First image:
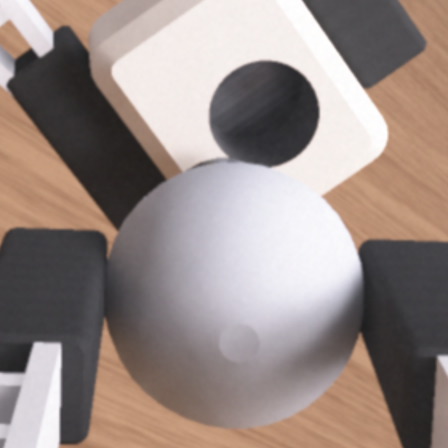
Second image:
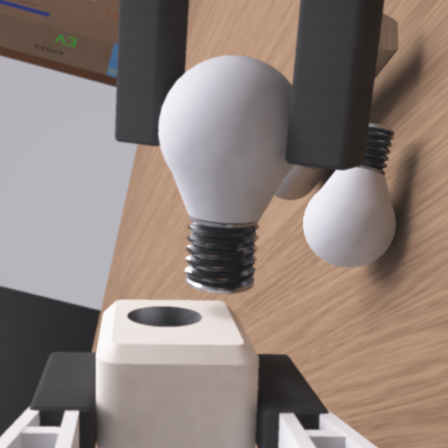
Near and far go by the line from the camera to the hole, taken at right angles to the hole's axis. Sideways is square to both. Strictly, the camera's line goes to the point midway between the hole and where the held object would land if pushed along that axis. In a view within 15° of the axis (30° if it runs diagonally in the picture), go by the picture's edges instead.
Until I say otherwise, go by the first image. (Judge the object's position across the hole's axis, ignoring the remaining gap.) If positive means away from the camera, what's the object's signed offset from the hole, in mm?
+6.5 mm
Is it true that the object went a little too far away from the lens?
Yes
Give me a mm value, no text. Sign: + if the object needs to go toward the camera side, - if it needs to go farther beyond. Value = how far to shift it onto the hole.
6.5
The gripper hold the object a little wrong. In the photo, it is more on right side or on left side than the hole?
Left side
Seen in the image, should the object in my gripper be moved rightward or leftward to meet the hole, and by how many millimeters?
Rightward, 8.2 mm
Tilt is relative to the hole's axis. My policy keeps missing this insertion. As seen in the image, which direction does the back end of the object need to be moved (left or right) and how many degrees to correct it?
Right, 3 degrees
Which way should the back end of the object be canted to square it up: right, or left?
It should be canted right.
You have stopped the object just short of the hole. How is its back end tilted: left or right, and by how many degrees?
Left, 3°
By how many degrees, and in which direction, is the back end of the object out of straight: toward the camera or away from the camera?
5°, toward the camera
